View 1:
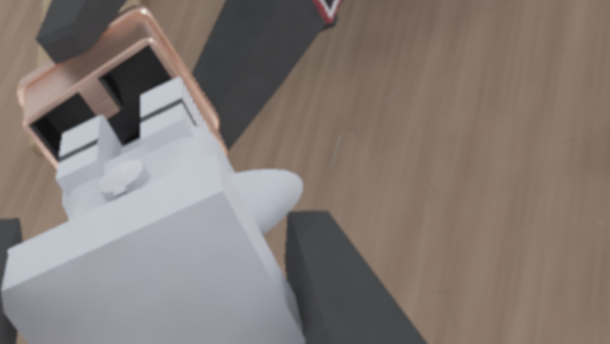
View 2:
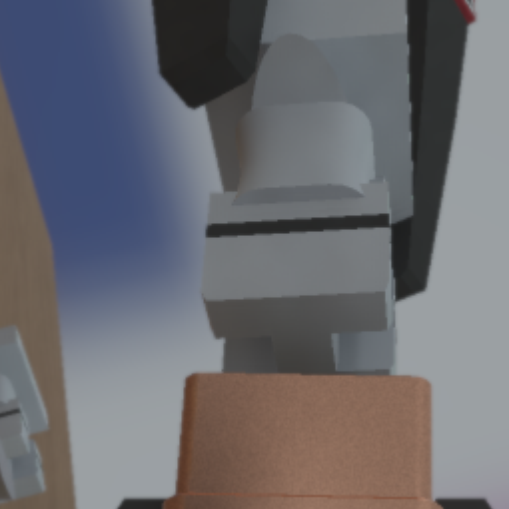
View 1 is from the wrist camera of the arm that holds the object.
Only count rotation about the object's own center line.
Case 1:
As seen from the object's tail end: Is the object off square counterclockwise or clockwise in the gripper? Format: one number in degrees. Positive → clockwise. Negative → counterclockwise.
-26
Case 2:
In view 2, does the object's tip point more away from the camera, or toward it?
toward
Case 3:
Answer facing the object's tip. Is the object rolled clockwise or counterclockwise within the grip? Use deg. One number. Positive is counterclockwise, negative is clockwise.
-26
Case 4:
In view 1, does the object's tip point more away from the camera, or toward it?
away
